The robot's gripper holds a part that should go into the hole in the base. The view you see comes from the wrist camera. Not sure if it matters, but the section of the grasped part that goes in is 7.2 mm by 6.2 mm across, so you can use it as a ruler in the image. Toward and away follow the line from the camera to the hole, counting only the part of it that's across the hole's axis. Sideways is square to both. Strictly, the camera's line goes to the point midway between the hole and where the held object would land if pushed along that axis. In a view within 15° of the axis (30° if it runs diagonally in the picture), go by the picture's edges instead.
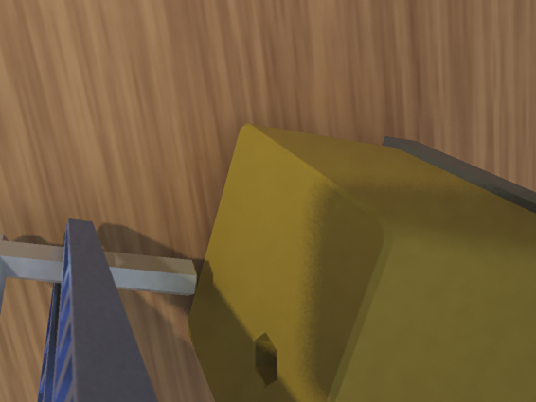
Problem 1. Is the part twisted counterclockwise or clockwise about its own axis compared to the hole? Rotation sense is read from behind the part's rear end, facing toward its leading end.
clockwise
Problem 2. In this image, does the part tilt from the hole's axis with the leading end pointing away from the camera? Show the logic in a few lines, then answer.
Leading end at x=191, y=278
30 mm back along its center line: x=46, y=263
If it were straight, that would be at x=47, y=259
The difference has a component of 0.5 px away from the camera
At about 0.56 px/mm, that's 0.5 / 0.56 = 0.9 mm
Its rear end leans asin(0.9 / 30) = 2° that way, so its leading end points toward the camera
Answer: no
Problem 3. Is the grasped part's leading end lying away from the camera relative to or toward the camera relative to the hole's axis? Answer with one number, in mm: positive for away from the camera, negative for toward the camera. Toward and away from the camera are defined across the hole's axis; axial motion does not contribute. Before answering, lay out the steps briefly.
Leading end at x=191, y=278, hole at x=264, y=358
Gap along the axis ≈ 5.6 mm
Pushed straight in, it lands at x=217, y=281
Its miss has a component of 42.2 px away from the camera
Scale that way ≈ 2.7 px/mm
Offset = 42.2 / 2.7 = 15.6 mm
Answer: +15.6
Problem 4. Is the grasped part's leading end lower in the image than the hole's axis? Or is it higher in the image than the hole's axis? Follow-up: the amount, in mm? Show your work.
Leading end at x=191, y=278, hole at x=264, y=358
Gap along the axis ≈ 5.6 mm
Pushed straight in, it lands at x=217, y=281
Its miss has a component of 70.6 px up in the image
Scale that way ≈ 6.17 px/mm
Offset = 70.6 / 6.17 = 11.4 mm
Answer: higher, 11.4 mm
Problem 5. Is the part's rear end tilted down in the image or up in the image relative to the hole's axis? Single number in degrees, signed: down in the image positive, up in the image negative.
+1
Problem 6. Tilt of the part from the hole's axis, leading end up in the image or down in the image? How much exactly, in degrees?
up, 1°
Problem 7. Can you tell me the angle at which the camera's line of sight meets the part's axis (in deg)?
69°
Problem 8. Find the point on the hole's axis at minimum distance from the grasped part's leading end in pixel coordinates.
x=231, y=354
